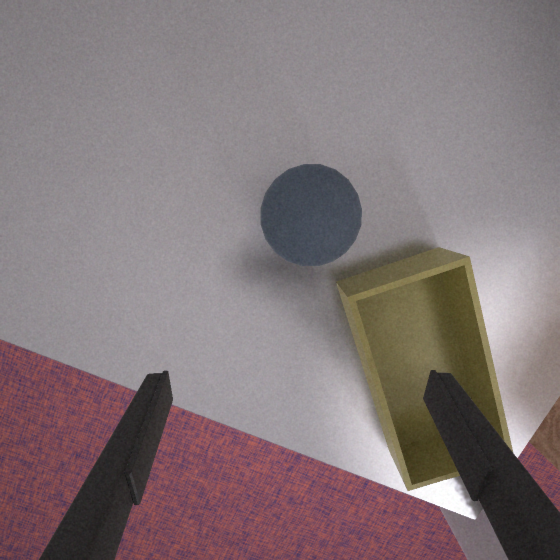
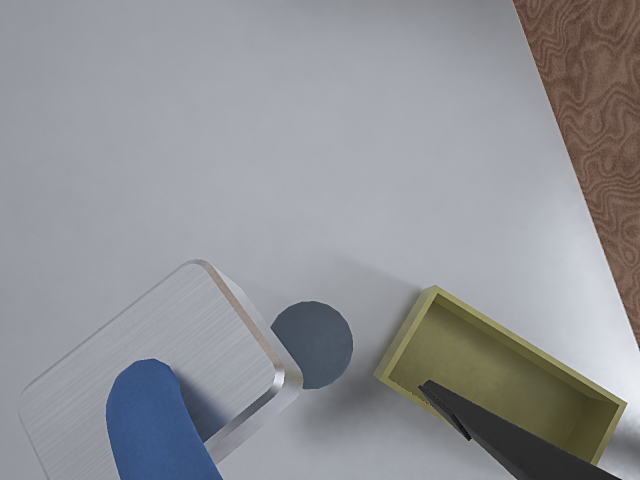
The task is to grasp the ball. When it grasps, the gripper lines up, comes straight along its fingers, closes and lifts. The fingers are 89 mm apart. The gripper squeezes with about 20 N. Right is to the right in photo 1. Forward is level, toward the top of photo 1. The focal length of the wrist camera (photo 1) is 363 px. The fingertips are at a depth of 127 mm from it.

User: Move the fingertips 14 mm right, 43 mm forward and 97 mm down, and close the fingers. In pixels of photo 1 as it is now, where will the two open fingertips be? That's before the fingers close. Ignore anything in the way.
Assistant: (235, 232) and (387, 233)

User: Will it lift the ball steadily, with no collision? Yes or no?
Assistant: Yes

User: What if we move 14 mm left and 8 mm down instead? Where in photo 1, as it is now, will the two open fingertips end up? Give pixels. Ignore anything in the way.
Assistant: (138, 374) and (380, 373)

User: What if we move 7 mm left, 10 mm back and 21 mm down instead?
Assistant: (168, 380) and (385, 380)

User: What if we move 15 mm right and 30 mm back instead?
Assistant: (218, 458) and (459, 456)

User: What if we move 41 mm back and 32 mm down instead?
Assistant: (196, 431) and (389, 429)
